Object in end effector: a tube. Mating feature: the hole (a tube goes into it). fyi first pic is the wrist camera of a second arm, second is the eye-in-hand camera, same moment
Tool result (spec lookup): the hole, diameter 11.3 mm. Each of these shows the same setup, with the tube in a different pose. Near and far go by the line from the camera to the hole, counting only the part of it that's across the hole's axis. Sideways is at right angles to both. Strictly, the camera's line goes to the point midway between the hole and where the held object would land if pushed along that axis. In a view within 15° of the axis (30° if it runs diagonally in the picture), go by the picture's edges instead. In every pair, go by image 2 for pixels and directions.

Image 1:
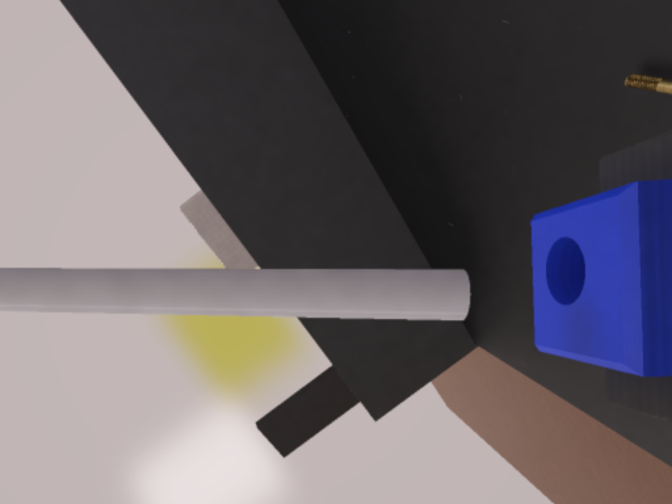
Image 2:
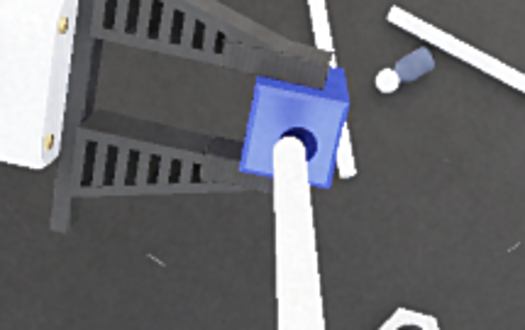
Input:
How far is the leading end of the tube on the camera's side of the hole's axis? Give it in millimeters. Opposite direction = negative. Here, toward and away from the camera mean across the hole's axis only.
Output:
3.7
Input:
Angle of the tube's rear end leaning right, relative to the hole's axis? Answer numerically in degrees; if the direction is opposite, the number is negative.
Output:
2
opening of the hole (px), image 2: (297, 145)

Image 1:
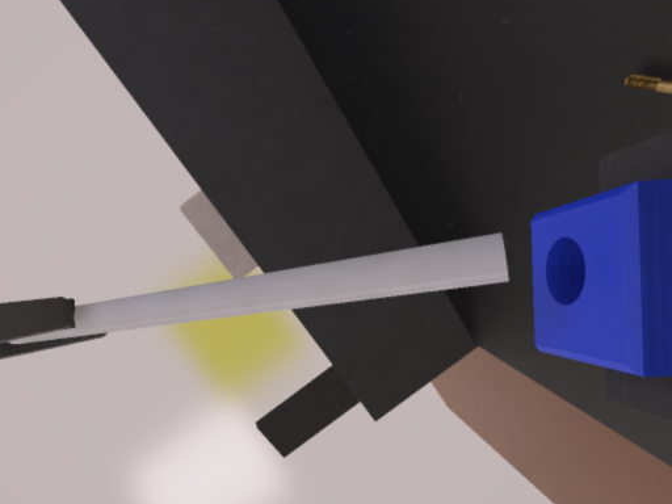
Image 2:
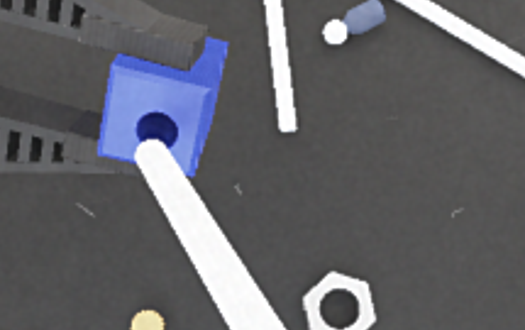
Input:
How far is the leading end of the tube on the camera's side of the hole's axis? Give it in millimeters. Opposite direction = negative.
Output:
-2.6
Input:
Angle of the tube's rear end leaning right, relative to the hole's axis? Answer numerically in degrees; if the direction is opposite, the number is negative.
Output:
20
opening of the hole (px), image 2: (157, 131)

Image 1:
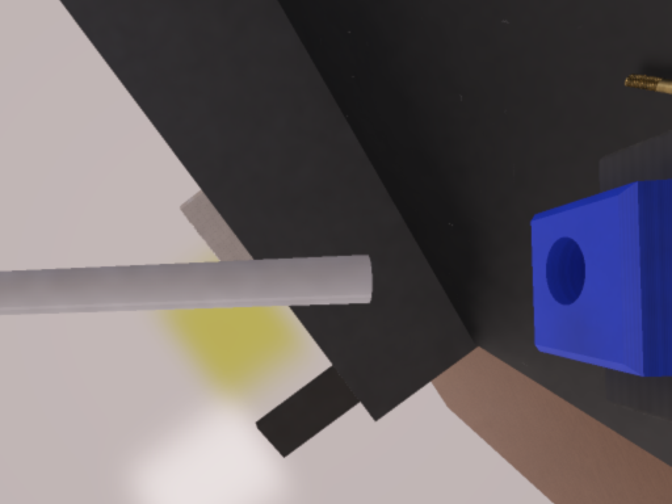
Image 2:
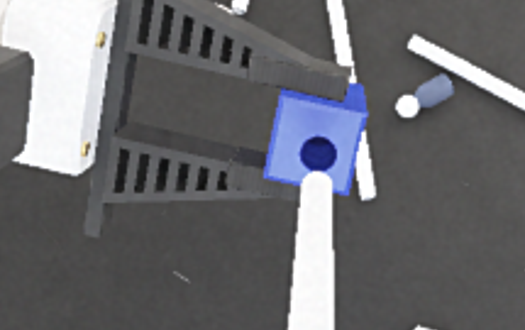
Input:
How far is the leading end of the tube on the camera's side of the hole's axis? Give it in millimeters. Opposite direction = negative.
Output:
0.0
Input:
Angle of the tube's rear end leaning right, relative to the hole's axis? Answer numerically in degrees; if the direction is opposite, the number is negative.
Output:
0
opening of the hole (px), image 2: (318, 154)

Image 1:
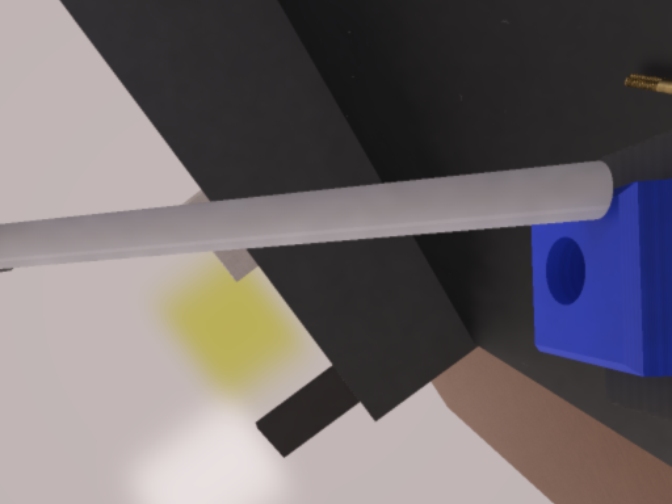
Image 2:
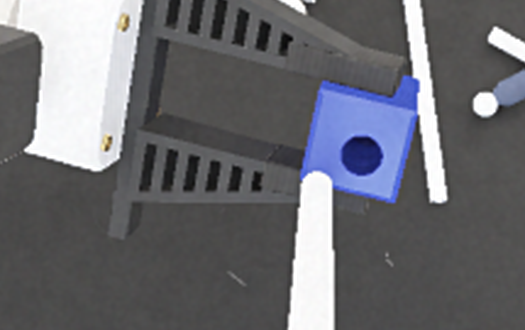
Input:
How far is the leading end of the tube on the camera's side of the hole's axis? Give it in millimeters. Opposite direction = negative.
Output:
-11.8
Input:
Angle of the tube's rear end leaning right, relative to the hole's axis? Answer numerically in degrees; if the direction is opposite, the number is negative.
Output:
5
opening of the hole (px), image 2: (361, 155)

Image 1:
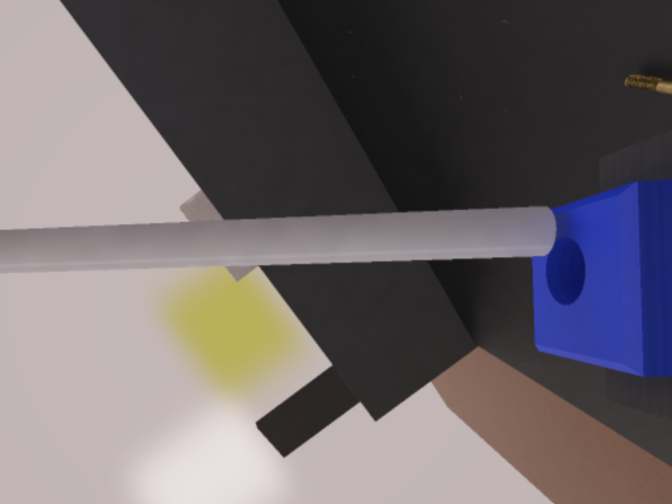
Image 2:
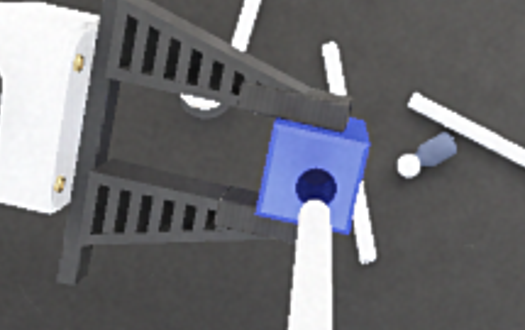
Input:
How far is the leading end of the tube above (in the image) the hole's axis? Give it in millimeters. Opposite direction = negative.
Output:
-6.9
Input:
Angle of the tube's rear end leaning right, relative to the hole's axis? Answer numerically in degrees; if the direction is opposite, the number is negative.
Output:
0
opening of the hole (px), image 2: (316, 188)
